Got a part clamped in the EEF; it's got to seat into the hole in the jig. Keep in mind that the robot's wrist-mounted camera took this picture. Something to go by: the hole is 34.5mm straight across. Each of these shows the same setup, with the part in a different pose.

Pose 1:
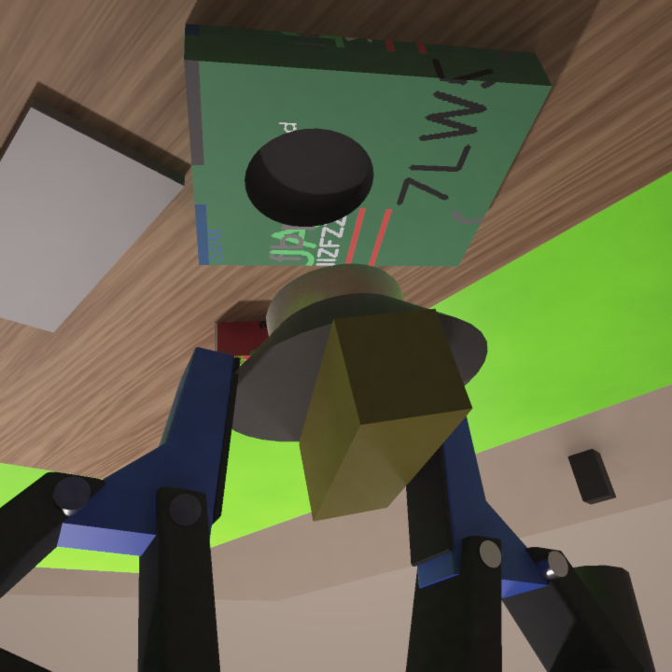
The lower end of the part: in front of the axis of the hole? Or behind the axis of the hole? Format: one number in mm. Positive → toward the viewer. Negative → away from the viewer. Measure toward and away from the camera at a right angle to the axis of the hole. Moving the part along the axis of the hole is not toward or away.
5
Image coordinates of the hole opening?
(309,182)
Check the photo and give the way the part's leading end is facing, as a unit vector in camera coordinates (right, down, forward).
[-0.21, -0.85, 0.48]

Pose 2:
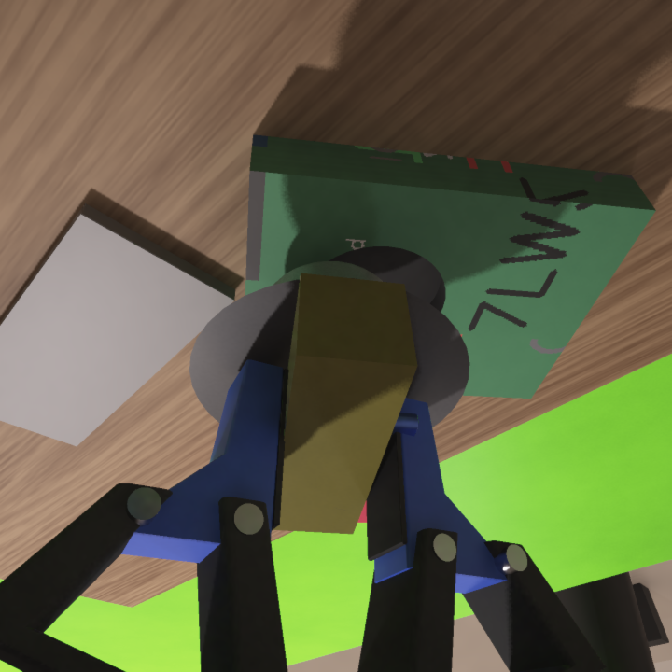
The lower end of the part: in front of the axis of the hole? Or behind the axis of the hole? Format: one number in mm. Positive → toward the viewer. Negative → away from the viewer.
5
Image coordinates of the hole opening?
(373,302)
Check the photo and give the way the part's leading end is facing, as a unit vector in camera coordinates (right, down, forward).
[-0.01, -0.72, 0.69]

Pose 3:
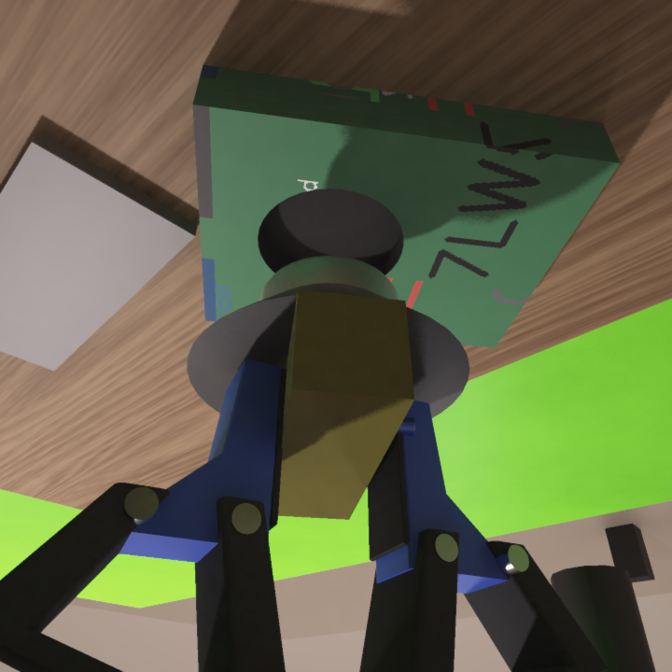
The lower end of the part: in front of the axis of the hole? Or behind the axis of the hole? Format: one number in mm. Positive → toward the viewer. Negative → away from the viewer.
0
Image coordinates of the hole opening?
(330,245)
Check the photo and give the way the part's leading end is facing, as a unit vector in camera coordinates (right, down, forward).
[0.01, -0.82, 0.58]

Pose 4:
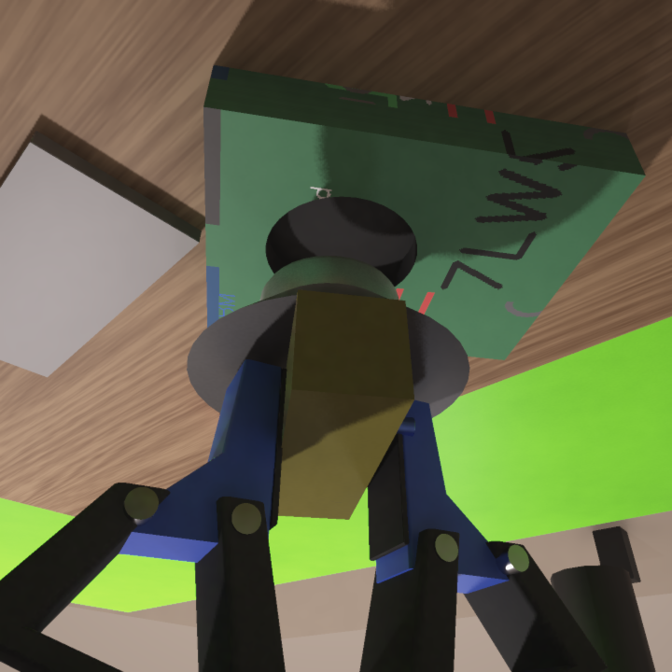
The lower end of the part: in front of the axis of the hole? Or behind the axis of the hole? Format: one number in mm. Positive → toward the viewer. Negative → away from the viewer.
-2
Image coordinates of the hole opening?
(341,255)
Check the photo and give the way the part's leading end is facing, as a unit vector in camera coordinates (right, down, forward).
[0.01, -0.82, 0.58]

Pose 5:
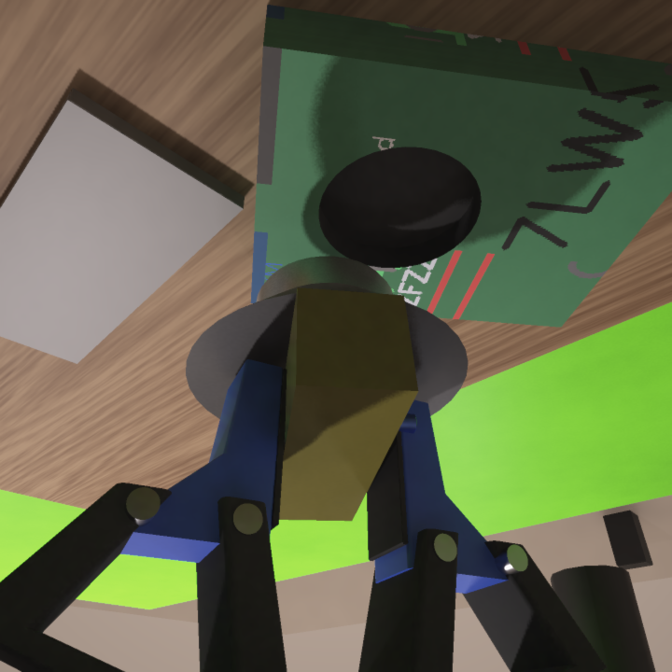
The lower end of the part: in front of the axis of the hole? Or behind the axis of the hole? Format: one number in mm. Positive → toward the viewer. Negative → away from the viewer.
-13
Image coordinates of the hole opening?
(399,214)
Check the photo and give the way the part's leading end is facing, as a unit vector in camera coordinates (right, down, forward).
[-0.03, -0.80, 0.59]

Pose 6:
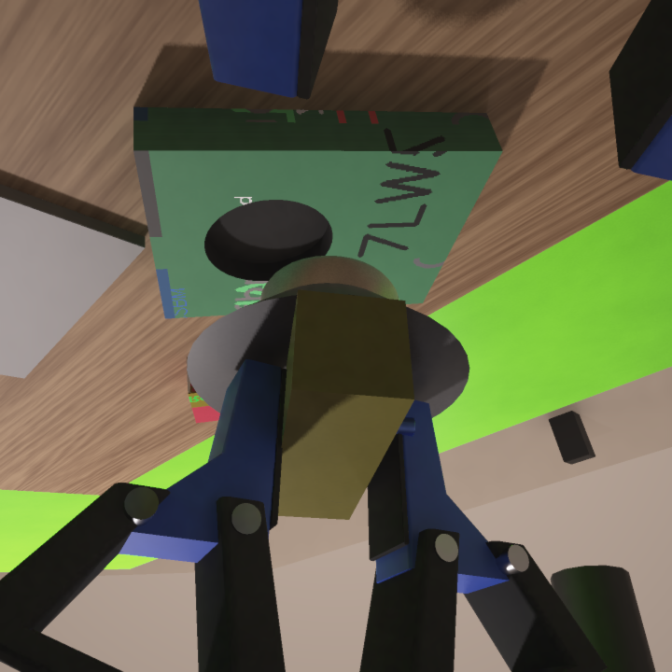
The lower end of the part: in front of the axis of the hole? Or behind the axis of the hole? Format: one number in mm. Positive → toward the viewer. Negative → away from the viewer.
16
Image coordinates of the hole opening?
(269,244)
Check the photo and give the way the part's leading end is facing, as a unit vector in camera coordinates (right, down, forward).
[0.01, -0.82, 0.58]

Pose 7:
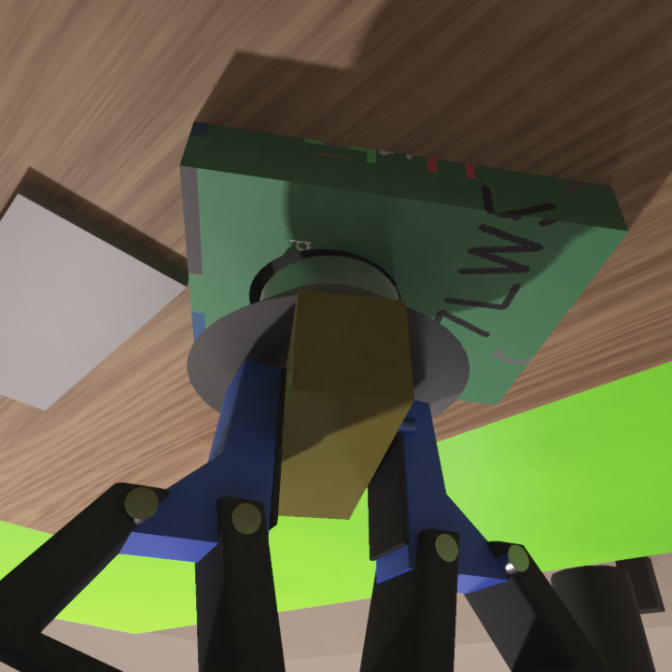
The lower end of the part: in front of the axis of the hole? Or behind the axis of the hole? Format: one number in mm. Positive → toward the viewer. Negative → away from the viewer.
4
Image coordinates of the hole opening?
(324,303)
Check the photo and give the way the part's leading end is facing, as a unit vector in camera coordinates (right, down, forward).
[0.01, -0.82, 0.58]

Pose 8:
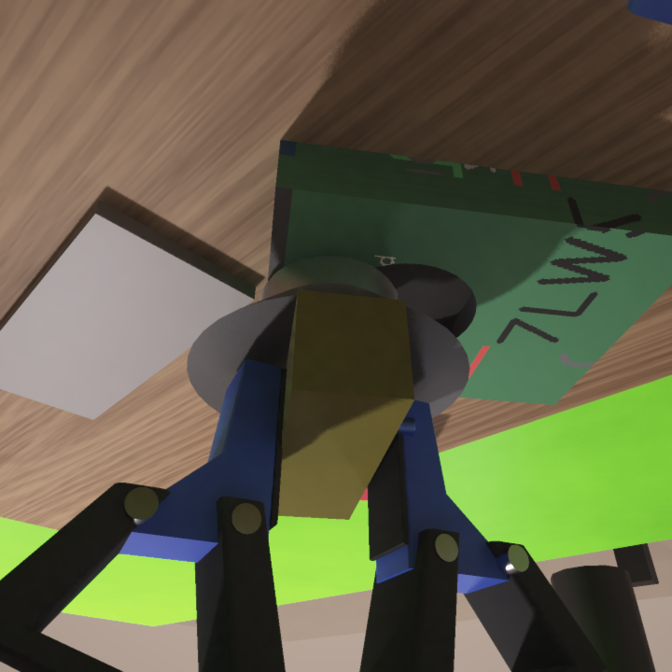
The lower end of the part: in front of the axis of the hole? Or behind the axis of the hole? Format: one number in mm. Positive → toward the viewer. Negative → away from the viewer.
7
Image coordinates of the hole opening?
(399,314)
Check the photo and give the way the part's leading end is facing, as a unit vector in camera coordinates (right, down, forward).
[0.01, -0.82, 0.58]
